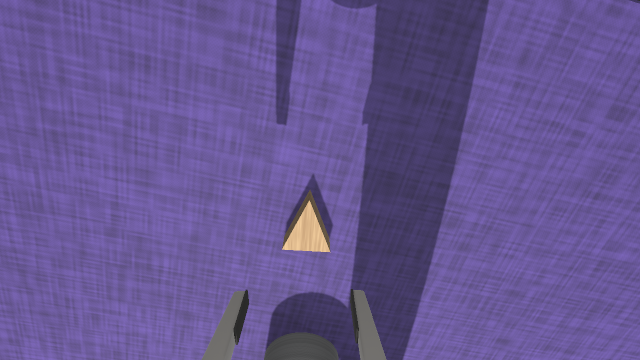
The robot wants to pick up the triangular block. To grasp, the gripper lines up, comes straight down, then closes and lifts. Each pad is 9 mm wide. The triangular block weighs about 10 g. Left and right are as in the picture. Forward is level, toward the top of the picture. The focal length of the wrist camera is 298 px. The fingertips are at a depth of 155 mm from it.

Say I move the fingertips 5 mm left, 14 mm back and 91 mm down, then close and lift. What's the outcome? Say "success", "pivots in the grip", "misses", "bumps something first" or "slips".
success
